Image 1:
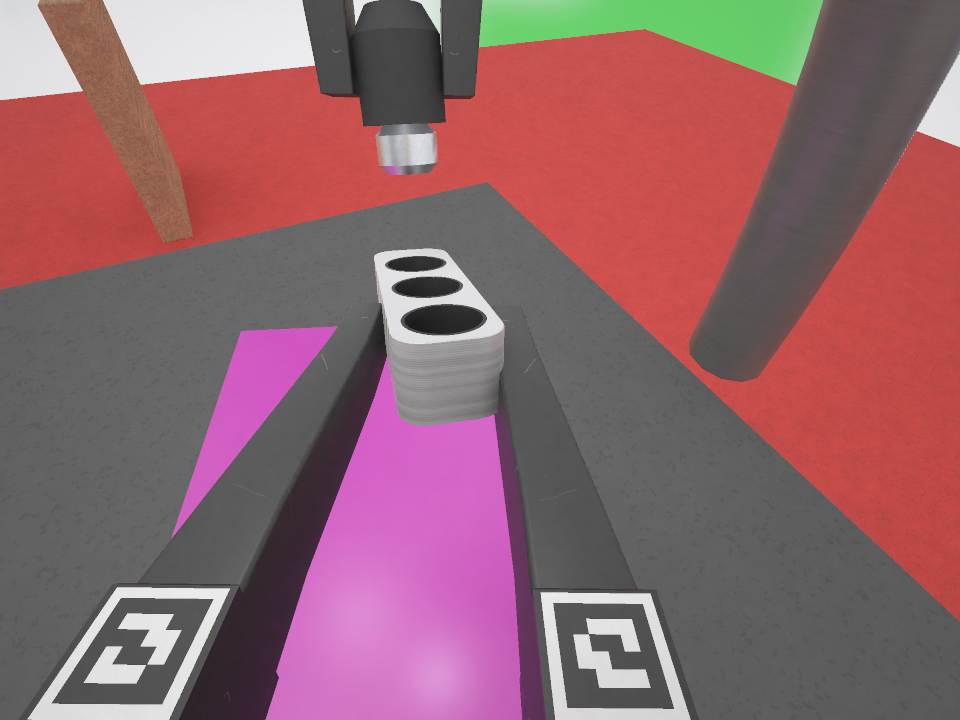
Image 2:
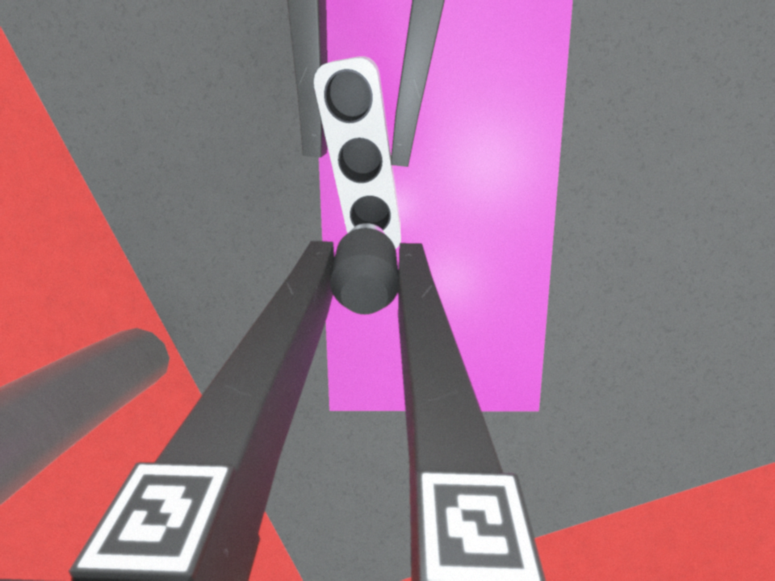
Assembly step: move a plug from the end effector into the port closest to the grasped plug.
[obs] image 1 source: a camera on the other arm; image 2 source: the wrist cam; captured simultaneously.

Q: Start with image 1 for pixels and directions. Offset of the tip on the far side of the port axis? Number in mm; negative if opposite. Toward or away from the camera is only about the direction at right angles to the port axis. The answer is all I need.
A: -0.1
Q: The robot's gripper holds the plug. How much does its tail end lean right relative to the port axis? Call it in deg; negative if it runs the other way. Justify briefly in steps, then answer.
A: Tip at (409, 172)
30 mm back along its center line: (398, 63)
If it were straight, that would be at (402, 63)
The difference has a component of 4.1 px left
At about 3.45 px/mm, that's 4.1 / 3.45 = 1.2 mm
Its tail end leans asin(1.2 / 30) = 2° that way, so its tip points right
=> -2
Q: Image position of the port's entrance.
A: (415, 263)
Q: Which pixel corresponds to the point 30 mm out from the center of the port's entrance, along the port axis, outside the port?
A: (409, 171)
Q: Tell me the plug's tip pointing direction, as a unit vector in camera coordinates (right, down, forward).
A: [0.04, 0.89, 0.44]
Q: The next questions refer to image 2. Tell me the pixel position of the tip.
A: (366, 240)
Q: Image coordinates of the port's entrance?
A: (370, 215)
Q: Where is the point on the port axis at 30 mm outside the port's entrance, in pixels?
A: (366, 241)
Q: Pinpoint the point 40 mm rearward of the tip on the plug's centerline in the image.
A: (364, 290)
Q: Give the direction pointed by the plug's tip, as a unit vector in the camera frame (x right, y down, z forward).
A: [-0.03, -0.55, 0.83]
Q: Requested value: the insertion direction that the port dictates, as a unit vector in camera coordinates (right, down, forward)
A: [0.01, -0.55, 0.84]
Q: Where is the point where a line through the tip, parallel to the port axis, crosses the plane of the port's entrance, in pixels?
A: (370, 215)
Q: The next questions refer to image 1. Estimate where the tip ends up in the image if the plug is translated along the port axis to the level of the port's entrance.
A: (415, 263)
